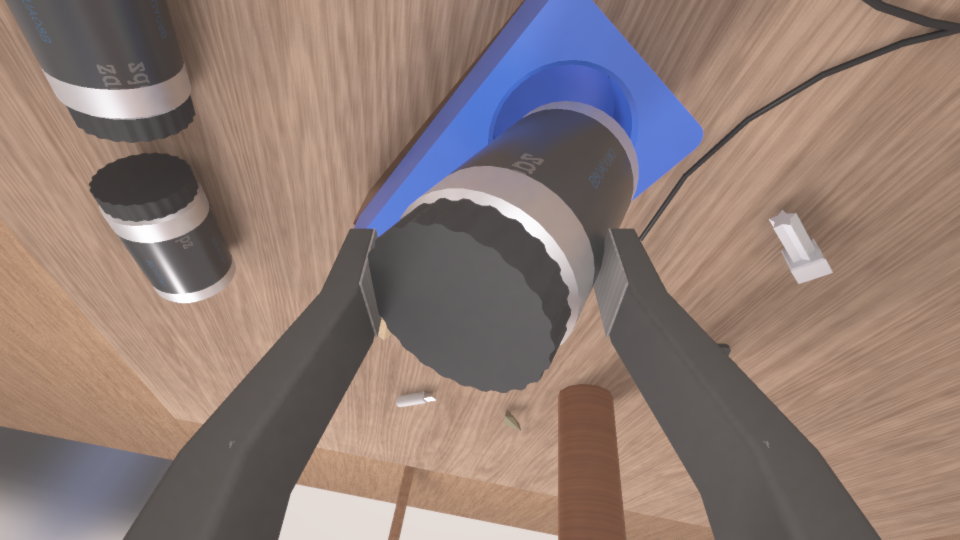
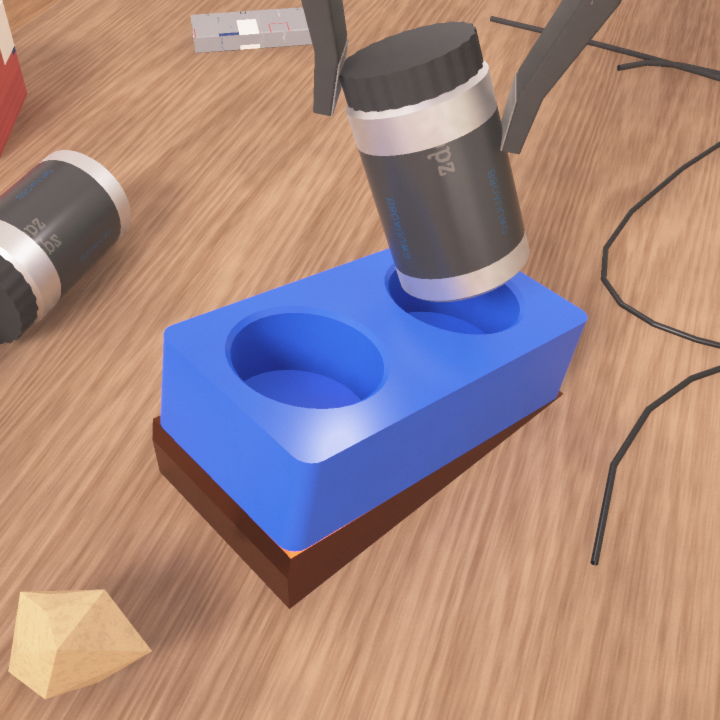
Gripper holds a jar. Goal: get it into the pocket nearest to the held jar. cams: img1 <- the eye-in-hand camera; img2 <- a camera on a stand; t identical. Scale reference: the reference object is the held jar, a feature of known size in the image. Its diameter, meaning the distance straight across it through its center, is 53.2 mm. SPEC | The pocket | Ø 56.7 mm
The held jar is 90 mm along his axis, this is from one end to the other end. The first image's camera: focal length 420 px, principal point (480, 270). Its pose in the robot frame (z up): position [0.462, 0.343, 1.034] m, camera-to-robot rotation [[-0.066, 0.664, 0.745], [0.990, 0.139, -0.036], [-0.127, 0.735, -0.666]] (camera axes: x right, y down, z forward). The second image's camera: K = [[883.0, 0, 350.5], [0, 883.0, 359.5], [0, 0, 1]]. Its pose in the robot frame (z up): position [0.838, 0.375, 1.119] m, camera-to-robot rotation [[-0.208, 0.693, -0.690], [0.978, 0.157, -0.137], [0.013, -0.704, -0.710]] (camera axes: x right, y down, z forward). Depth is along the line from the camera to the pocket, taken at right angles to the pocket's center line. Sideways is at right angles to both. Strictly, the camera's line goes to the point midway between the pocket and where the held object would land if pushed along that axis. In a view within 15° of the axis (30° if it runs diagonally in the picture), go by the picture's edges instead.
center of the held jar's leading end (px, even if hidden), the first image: (567, 171)
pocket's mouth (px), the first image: (562, 141)
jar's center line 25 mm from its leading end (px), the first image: (545, 198)
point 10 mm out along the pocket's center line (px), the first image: (566, 151)
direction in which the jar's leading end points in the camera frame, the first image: [0.45, -0.55, 0.70]
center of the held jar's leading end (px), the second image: (464, 268)
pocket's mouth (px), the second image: (455, 291)
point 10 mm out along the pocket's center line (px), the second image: (460, 271)
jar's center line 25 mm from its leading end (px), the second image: (449, 213)
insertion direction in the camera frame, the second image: [-0.16, 0.78, 0.60]
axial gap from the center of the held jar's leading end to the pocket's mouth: 15.2 mm
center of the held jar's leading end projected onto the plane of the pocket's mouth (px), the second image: (456, 299)
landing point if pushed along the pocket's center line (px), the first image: (561, 154)
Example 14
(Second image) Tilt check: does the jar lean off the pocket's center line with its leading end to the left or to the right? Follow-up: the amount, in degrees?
27° right
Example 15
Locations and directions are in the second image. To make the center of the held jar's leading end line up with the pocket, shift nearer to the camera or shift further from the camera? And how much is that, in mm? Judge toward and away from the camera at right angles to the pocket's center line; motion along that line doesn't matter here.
5.8 mm further
